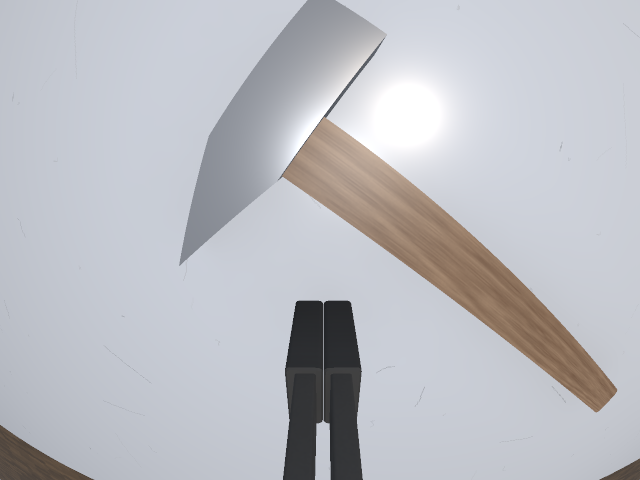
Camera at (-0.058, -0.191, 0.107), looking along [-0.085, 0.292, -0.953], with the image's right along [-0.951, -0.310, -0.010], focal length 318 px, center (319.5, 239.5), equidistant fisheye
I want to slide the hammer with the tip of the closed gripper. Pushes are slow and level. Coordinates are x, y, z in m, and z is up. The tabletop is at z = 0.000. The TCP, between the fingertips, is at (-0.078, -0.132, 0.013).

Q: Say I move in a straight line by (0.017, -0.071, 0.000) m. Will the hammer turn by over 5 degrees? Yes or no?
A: Yes

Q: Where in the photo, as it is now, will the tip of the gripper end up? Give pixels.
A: (342, 106)

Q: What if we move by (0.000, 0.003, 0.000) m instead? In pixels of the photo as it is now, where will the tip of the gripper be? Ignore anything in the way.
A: (320, 333)
